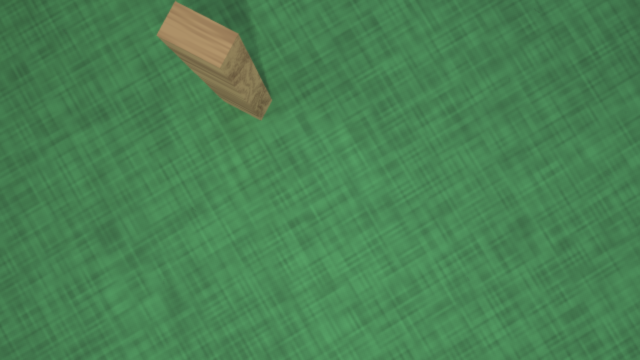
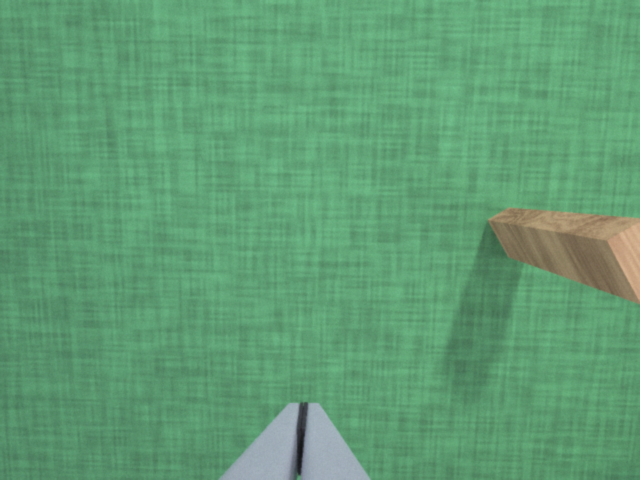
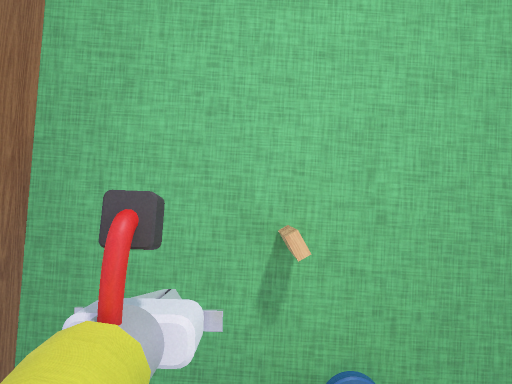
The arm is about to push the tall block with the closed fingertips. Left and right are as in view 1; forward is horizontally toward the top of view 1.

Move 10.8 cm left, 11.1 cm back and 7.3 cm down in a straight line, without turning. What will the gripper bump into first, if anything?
The tall block
